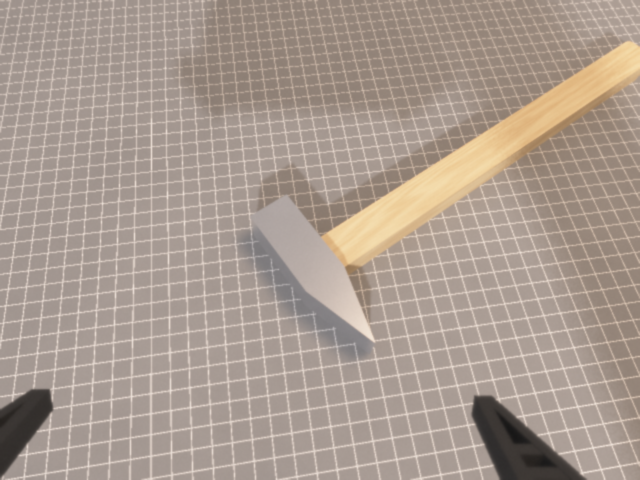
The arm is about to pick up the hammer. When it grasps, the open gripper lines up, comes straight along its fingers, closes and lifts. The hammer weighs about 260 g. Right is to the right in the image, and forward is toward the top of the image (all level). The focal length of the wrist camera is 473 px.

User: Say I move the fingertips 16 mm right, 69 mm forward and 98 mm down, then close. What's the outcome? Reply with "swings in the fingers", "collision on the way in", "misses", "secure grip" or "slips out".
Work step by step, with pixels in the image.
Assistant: Open fingertips: [224, 275] and [420, 279]
Their height above the table: 9 mm
Way in: clear.
The fingers overlap it by 19 mm from their tips.
Width at the pads: 32 mm
Once gripped, the pads press on it about 5° from head-on.
Weight: about 260 g
Center of mass: [342, 243]
The pads can hold that.
Answer: secure grip

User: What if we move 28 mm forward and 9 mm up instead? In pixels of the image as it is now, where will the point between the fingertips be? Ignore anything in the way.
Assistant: [266, 267]

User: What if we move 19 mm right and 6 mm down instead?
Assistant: [347, 405]

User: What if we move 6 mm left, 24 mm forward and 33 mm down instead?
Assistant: [257, 335]

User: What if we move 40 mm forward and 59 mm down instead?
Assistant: [282, 309]

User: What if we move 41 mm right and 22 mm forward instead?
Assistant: [438, 305]

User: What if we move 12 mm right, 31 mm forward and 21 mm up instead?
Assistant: [318, 231]

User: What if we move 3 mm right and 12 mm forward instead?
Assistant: [277, 345]
